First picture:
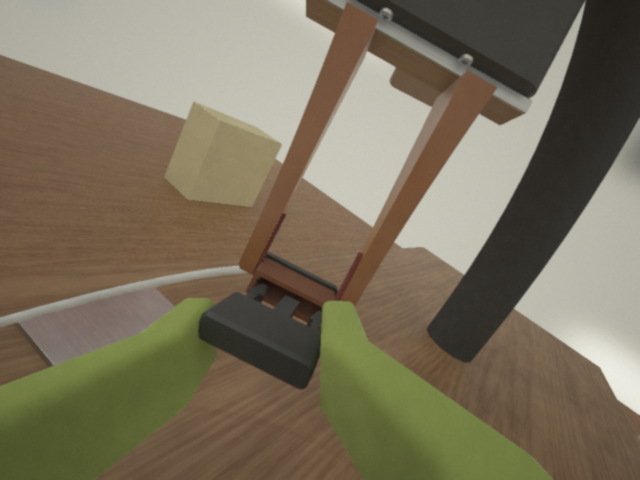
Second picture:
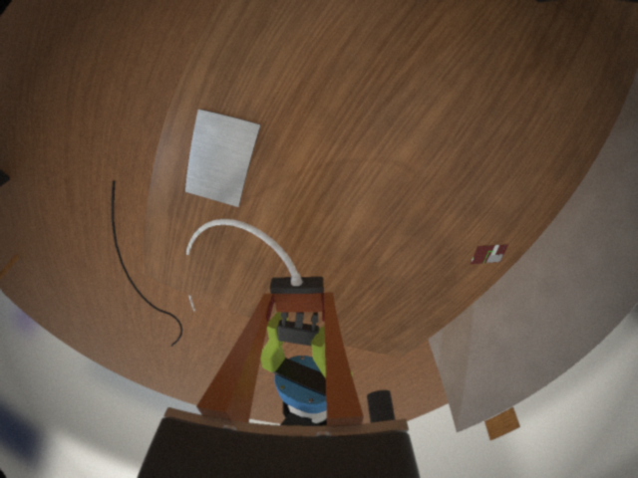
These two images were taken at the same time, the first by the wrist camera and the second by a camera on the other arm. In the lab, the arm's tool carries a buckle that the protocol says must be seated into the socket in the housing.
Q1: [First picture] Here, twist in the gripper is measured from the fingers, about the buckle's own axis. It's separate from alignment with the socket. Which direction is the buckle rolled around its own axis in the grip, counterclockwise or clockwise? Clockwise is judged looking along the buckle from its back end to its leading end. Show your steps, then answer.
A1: Across its leading end, its midline runs from (258, 289) to (322, 320)
Square in the fingers, that would run from (256, 302) to (325, 307)
So it's rolled about 22° clockwise
Answer: Clockwise
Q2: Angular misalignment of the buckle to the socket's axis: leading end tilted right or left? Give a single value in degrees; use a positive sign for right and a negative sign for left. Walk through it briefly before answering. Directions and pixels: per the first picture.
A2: Leading end at (290, 304)
30 mm back along its center line: (263, 338)
If it were straight, that would be at (278, 345)
The difference has a component of 16.6 px left
At about 3.54 px/mm, that's 16.6 / 3.54 = 4.7 mm
Its back end leans asin(4.7 / 30) = 9° that way, so its leading end points right
Answer: 9
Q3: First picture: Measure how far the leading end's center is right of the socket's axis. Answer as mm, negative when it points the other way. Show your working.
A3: Leading end at (290, 304), socket at (290, 300)
Gap along the axis ≈ 3.3 mm
Pushed straight in, it lands at (291, 301)
Its miss has a component of 0.6 px right
Scale that way ≈ 2.64 px/mm
Offset = 0.6 / 2.64 = 0.2 mm
Answer: 0.2
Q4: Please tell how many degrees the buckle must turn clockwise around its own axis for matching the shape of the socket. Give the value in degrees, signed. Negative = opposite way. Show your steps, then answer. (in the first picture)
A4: Across its leading end, its midline runs from (258, 289) to (322, 320)
Matched to the socket, that would run from (259, 287) to (321, 322)
So it's rolled about 4° counterclockwise
Answer: 4
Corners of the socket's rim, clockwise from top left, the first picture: (258, 275), (330, 311), (322, 325), (250, 290)
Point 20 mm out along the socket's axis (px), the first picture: (283, 323)
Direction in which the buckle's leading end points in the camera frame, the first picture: [0.17, -0.13, 0.98]
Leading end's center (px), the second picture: (300, 310)
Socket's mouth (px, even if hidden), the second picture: (299, 307)
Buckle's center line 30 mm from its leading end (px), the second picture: (297, 334)
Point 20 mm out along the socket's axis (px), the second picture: (301, 325)
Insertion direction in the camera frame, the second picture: [-0.02, -0.87, -0.49]
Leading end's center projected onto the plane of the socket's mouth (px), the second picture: (300, 307)
